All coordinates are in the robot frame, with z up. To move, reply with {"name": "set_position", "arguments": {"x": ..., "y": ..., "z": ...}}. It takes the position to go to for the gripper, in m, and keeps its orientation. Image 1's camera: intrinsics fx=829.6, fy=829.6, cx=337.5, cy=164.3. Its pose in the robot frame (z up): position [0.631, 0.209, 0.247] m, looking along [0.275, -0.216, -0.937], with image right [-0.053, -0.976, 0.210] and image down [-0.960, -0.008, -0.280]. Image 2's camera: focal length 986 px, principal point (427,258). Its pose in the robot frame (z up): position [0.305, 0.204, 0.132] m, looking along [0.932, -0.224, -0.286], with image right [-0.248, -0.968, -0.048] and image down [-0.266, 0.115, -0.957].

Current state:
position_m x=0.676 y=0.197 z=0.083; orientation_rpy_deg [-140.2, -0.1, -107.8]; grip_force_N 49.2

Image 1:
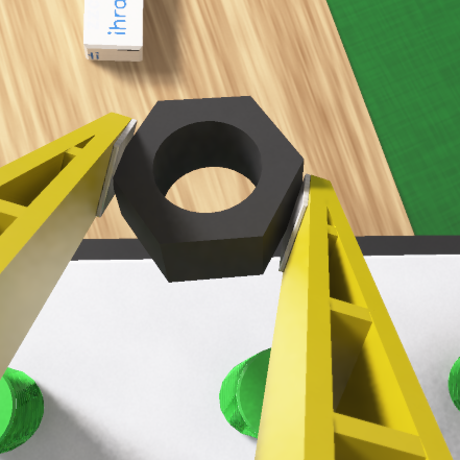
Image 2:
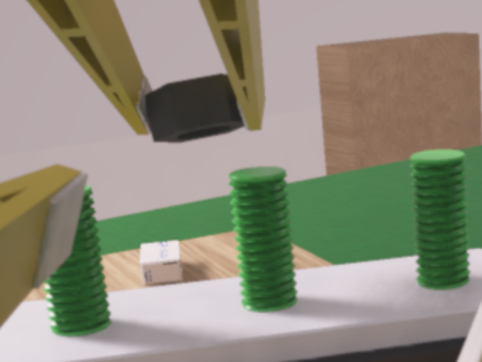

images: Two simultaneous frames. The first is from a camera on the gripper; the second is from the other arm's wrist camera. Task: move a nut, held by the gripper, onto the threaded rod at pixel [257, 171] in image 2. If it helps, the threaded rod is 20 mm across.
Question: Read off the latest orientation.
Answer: [-140.2, -0.1, -107.8]
